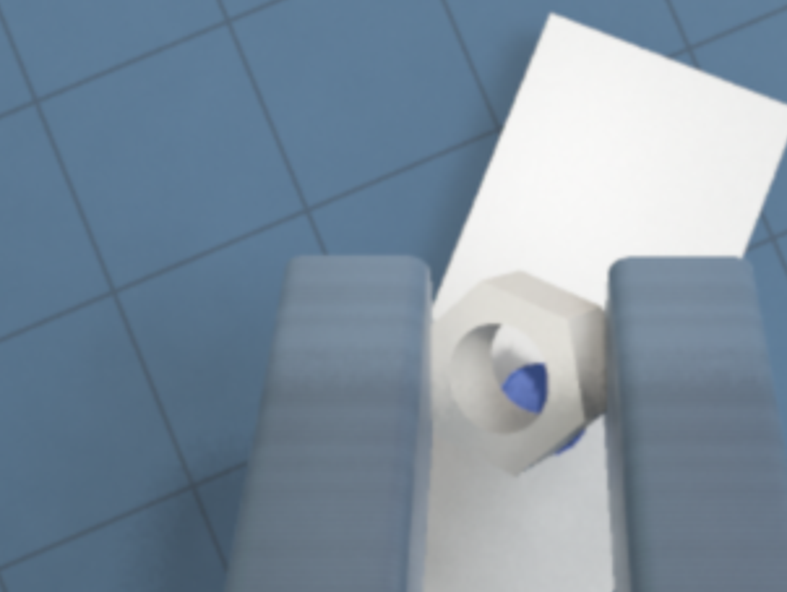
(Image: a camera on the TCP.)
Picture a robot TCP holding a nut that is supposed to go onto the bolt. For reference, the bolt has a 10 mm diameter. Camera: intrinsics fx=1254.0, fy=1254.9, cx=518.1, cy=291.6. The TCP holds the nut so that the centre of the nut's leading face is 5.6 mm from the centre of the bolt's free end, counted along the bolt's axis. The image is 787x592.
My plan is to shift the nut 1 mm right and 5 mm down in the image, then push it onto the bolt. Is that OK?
Not yet. Swing the nut's rear end 27 degrees right and 11 degrees up in the image, pivoting on its leading end. Then make that move, and guide it straight on.
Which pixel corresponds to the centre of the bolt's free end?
(543, 409)
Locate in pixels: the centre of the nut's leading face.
(538, 361)
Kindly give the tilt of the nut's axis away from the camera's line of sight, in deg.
28
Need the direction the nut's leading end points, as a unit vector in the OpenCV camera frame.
[0.45, -0.14, 0.88]
